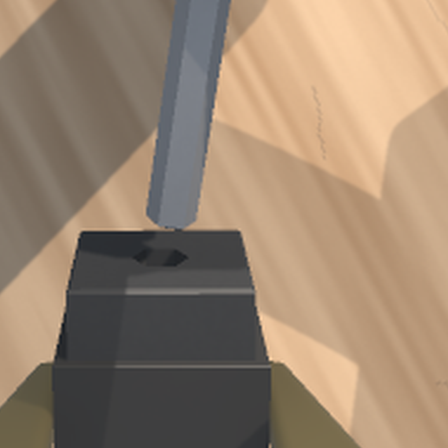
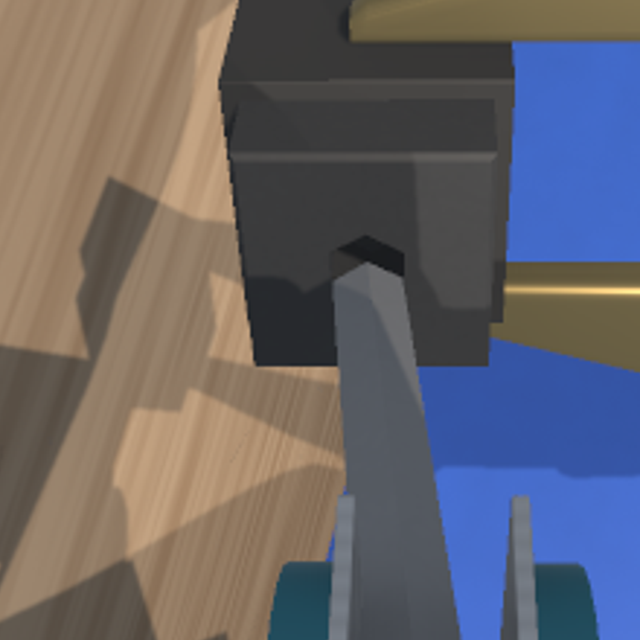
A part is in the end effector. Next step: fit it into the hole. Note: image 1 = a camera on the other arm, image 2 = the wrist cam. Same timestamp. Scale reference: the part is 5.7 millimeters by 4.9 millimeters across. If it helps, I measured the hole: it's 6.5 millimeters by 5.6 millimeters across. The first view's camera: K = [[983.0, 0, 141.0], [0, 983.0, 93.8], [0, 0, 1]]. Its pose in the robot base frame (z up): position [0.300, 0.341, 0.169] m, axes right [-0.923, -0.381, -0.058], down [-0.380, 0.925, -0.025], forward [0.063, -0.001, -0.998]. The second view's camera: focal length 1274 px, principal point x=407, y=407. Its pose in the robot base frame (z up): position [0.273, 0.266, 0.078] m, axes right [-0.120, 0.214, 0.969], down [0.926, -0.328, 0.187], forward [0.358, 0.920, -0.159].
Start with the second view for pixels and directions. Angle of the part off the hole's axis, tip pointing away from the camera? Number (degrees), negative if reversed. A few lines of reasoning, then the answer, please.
Tip at x=367, y=294
30 mm back along its center line: x=400, y=578
If it were straight, that would be at x=345, y=633
The difference has a component of 51.5 px toward the camera
At about 11.71 px/mm, that's 51.5 / 11.71 = 4.4 mm
Its rear end leans asin(4.4 / 30) = 8° that way, so its tip points away from the camera
So: 8
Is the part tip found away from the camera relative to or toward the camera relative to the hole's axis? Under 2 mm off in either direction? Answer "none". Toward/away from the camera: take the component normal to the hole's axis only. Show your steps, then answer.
The second view: tip at x=367, y=294, hole at x=367, y=270
The first view: tip at x=170, y=220, hole at x=160, y=257
Let g be the gap along the axis, d the offset away from the second view's camera, and s the offset to the right in the second view
s ≈ 0.2 mm
In the second view it looks 1.7 mm out along the axis: 0.6 g + 0.8 d = 1.7
In the first view it looks 4.1 mm out along the axis: 0.93 g + 0.03 d - 0.36 s = 4.1
Solving: g = 4.5 mm, d = -1.3 mm
So: none
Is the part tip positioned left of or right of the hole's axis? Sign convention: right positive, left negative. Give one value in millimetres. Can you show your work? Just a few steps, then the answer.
Tip at x=367, y=294, hole at x=367, y=270
Gap along the axis ≈ 4.5 mm
Pushed straight in, it lands at x=370, y=257
Its miss has a component of 2.4 px right
Scale that way ≈ 13.4 px/mm
Offset = 2.4 / 13.4 = 0.2 mm
So: 0.2
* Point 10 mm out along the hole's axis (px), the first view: x=159, y=172
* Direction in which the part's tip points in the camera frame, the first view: [-0.13, 0.95, 0.30]
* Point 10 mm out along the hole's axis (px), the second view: x=361, y=357
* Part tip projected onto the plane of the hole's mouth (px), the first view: x=170, y=258
